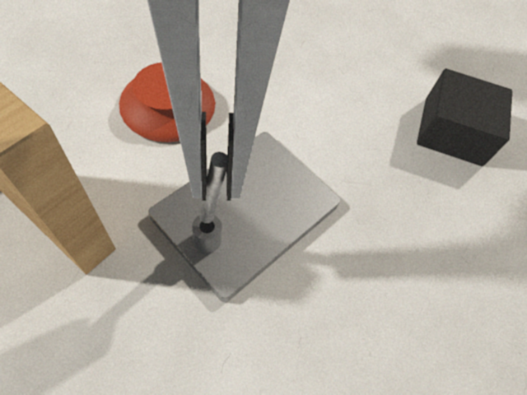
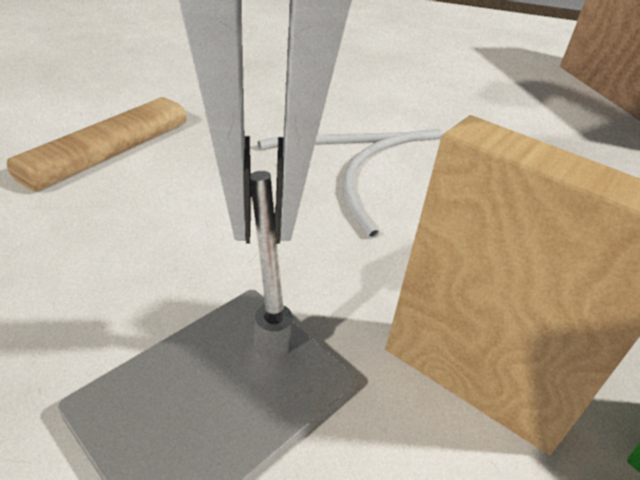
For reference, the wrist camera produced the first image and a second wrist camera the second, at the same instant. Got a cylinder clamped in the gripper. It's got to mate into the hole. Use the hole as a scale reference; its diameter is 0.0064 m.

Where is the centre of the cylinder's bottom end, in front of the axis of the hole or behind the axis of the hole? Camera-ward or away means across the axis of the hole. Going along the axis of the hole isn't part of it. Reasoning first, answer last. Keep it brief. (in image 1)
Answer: Image 1: lower end at (206,216), hole at (207,226)
Image 2: lower end at (274,307), hole at (273,316)
Let g be the gap along the axis, d the offset away from image 1's camera, and s the offset to the right in image 1
s ≈ 0.1 mm
In image 1 it looks 3.9 mm out along the axis: 0.43 g + 0.9 d = 3.9
In image 2 it looks 2.9 mm out along the axis: 0.66 g - 0.75 d - 0.07 s = 2.9
Solving: g = 6.0 mm, d = 1.4 mm
=> behind
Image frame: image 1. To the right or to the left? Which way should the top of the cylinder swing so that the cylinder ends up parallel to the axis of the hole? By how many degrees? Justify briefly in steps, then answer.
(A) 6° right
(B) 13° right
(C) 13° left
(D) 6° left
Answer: Lower end at (206,216)
30 mm back along its center line: (214,182)
If it were straight, that would be at (205,176)
The difference has a component of 9.2 px to the right
At about 3.02 px/mm, that's 9.2 / 3.02 = 3.0 mm
Its top leans asin(3.0 / 30) = 6° that way, so its lower end points to the left
=> D
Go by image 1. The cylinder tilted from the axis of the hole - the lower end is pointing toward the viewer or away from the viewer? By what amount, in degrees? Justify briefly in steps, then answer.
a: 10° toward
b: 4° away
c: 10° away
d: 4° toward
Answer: If it were straight, the cylinder would be seen about 27° from end-on
It's seen about 23° from end-on
Its top leans 27 - 23 = 4° toward the viewer, so its lower end points away from the viewer
=> b
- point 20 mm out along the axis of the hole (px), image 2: (275,270)
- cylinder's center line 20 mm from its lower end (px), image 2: (268,255)
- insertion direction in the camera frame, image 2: [-0.08, 0.76, 0.64]
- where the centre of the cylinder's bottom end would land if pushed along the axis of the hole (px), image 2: (274,320)
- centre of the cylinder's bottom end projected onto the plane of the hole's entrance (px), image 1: (207,223)
